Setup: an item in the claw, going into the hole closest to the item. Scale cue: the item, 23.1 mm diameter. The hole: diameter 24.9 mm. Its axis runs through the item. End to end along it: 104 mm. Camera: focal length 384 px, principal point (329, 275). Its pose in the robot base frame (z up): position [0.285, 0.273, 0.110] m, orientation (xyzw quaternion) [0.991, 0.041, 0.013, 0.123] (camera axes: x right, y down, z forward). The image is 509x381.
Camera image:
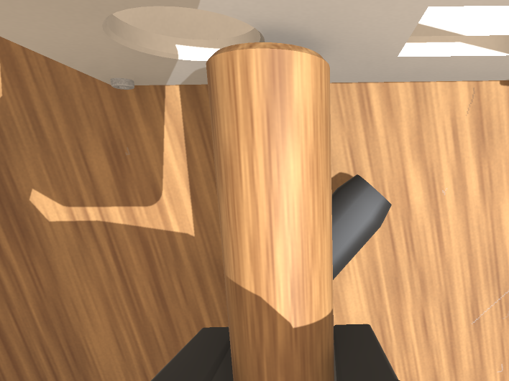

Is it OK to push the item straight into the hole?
No. Move the item 14.0 mm left and 2.3 mm to the near side. Then push it straight in.

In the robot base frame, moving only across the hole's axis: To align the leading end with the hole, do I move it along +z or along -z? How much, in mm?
5.2 mm +z

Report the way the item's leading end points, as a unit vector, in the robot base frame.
[-0.10, 0.99, 0.00]

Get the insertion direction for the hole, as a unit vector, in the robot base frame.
[-0.10, 0.99, 0.00]
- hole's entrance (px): (188, 38)
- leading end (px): (268, 60)
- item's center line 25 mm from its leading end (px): (275, 194)
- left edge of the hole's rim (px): (110, 34)
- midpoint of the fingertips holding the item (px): (288, 367)
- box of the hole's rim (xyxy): [107, 8, 260, 59]
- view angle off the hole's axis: 73°
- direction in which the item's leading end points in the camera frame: [-0.02, -0.97, -0.25]
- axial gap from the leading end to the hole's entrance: 2.3 mm
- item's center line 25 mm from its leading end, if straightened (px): (275, 194)
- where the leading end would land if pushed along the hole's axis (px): (268, 47)
